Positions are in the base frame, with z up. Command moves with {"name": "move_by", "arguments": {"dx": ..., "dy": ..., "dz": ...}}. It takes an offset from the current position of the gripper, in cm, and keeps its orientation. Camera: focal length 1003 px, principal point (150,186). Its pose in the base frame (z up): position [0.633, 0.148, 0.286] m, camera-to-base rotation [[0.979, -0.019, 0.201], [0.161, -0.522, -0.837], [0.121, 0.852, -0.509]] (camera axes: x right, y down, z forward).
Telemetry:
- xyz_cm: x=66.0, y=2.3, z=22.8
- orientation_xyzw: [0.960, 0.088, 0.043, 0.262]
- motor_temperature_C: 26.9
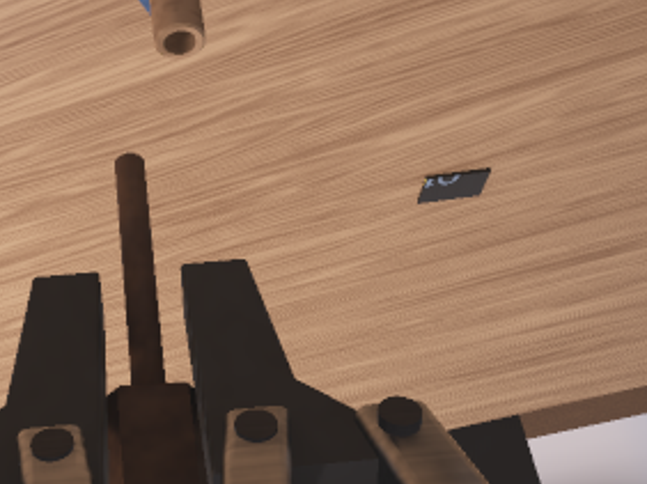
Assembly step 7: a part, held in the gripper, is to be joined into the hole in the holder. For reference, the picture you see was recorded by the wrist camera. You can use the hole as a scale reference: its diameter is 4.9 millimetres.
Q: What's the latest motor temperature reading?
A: 26.9 C
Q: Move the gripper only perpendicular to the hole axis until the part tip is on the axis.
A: {"name": "move_by", "arguments": {"dx": 0.6, "dy": 1.5, "dz": -0.1}}
